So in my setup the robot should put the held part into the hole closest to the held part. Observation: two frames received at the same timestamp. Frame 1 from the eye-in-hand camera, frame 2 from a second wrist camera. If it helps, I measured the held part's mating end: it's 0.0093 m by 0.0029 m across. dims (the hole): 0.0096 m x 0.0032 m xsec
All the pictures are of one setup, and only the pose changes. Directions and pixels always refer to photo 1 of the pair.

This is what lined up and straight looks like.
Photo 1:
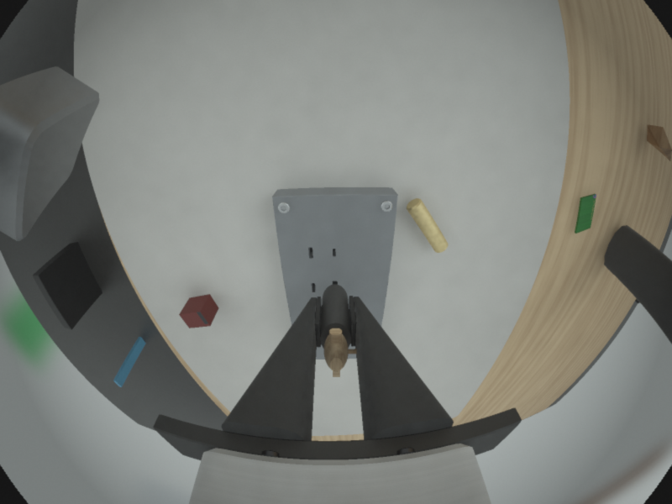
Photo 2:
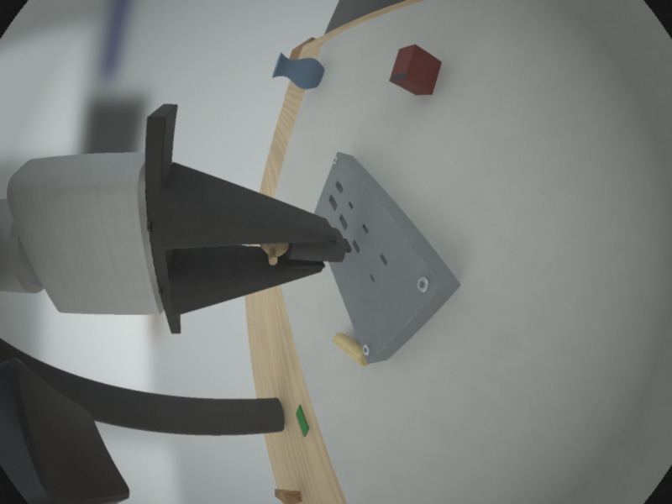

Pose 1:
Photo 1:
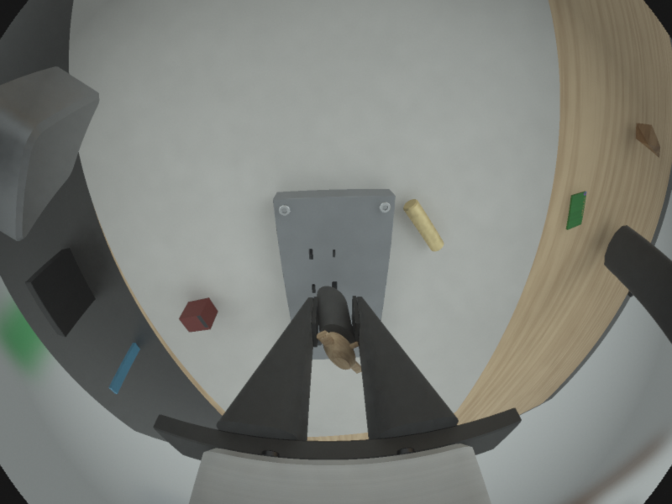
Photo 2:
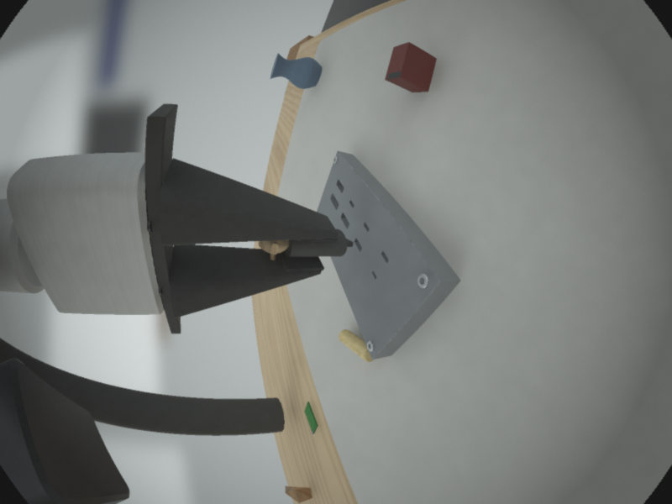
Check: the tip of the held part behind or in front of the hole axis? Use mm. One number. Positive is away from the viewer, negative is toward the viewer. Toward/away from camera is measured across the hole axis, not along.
-1.6
